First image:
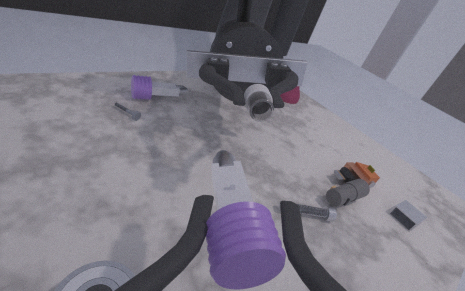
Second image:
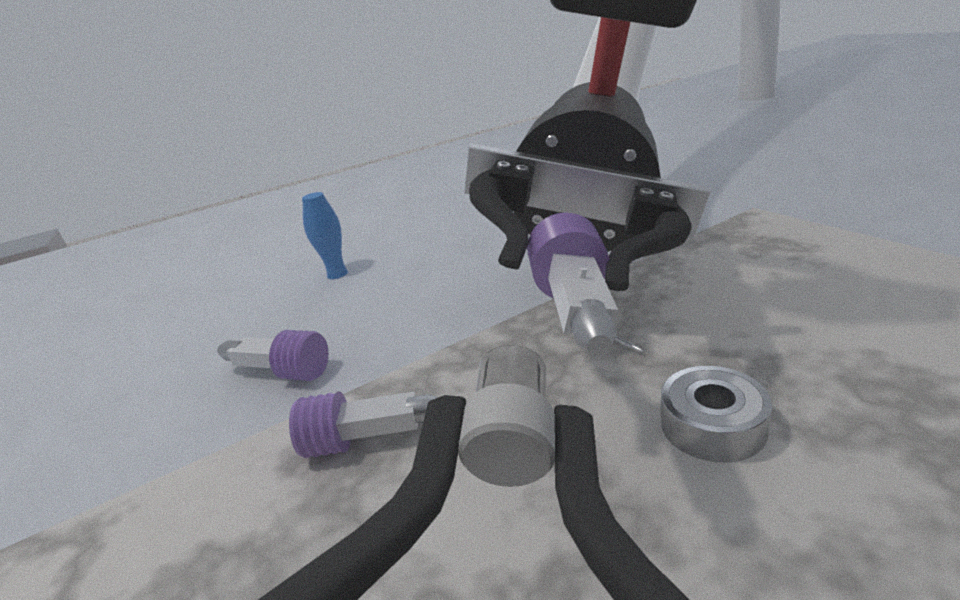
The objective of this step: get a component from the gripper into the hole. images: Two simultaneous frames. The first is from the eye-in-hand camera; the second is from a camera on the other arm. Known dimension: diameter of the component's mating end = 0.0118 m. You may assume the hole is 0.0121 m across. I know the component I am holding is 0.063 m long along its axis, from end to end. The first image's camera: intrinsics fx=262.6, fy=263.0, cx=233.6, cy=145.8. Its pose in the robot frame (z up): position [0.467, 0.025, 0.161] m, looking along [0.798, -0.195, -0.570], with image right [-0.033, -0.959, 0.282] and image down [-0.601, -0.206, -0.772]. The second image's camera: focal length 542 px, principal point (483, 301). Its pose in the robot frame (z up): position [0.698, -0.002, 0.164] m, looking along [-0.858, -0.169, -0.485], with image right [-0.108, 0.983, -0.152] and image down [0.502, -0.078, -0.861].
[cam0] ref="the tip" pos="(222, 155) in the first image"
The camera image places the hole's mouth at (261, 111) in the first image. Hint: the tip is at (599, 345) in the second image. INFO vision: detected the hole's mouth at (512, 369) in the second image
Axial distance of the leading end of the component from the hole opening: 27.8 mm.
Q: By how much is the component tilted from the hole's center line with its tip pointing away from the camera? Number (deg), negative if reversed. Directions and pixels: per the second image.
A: -3
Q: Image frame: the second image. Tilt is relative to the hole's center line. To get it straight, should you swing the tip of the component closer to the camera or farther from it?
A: farther
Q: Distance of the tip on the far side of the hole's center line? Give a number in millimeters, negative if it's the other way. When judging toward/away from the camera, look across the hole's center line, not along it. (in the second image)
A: 16.9
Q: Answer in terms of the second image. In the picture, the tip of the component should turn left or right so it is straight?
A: left
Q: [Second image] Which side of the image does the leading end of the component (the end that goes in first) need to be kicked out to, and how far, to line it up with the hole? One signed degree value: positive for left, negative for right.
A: 8°
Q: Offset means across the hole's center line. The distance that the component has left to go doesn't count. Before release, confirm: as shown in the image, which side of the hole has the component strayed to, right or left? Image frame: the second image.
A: Right
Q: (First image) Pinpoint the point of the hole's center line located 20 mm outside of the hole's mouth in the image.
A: (267, 126)
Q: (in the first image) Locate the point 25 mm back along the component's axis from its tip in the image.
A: (230, 189)
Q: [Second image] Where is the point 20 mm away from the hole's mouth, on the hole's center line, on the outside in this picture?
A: (516, 314)
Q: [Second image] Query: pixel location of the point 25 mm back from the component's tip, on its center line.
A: (581, 297)
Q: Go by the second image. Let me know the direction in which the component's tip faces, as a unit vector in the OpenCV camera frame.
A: [0.04, 0.53, -0.85]
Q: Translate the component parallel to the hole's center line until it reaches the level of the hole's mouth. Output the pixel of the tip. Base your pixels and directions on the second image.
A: (608, 423)
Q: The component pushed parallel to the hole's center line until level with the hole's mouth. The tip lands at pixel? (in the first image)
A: (221, 129)
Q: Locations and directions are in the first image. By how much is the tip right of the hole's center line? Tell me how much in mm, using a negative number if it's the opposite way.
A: -26.0
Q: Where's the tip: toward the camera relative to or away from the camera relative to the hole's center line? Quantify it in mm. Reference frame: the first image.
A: 7.2 mm away
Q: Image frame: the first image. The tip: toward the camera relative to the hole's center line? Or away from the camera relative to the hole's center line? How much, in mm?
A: 7.2 mm away
